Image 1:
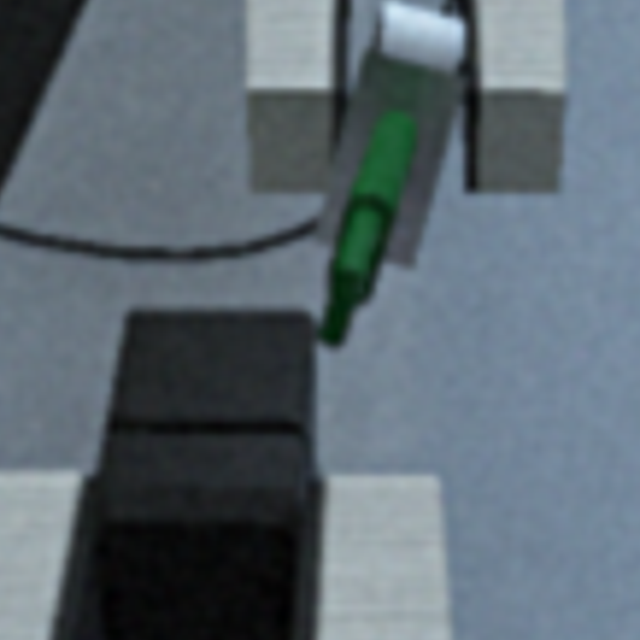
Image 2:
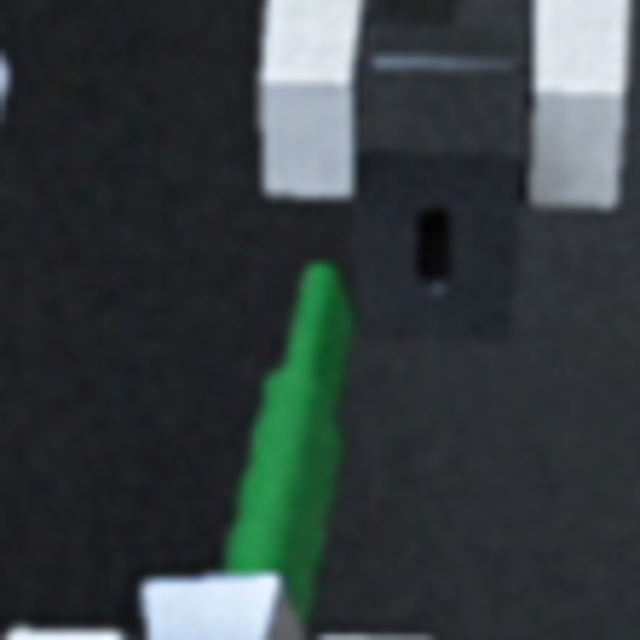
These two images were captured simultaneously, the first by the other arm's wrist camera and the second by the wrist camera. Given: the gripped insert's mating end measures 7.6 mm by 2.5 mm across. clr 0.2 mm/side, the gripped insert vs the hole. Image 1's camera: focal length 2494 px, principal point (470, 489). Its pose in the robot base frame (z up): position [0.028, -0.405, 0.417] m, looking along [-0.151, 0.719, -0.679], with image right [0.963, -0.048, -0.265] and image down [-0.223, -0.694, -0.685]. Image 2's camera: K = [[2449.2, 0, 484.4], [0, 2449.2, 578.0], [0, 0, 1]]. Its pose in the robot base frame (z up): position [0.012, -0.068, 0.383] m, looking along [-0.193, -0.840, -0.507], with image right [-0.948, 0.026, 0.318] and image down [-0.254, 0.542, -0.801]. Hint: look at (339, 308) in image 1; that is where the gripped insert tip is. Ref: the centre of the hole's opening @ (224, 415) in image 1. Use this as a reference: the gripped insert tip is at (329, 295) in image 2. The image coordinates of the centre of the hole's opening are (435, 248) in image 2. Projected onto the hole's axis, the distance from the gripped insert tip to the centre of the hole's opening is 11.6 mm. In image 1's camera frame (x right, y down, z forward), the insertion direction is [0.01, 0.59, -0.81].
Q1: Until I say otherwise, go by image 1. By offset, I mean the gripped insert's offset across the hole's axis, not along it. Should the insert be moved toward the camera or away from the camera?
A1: away from the camera
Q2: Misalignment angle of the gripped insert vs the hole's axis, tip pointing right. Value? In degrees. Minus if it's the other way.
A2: -6
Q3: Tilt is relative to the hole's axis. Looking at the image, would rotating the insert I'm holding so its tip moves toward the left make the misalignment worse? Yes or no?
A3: Yes
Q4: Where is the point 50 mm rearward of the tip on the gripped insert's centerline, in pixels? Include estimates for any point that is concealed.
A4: (401, 124)
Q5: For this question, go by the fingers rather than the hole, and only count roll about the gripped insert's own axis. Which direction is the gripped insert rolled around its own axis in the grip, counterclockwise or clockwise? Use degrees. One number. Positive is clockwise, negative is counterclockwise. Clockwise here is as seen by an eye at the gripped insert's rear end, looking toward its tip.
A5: -14
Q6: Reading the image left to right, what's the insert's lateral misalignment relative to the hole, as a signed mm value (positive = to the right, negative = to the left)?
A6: +8 mm
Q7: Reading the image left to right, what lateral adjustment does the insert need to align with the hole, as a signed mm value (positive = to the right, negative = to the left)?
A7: -8 mm
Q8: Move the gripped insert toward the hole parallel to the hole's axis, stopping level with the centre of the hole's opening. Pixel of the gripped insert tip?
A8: (334, 389)
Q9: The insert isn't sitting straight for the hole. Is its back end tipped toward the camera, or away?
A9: Away
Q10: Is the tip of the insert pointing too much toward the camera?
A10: Yes
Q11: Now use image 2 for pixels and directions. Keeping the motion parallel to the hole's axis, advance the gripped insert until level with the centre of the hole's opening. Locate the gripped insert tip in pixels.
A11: (338, 220)
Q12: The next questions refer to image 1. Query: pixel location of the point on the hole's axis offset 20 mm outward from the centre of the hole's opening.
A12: (241, 278)
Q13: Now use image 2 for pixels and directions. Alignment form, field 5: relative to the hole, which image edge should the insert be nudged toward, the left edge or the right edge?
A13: Right edge
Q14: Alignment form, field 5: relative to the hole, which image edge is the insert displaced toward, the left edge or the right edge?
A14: Left edge
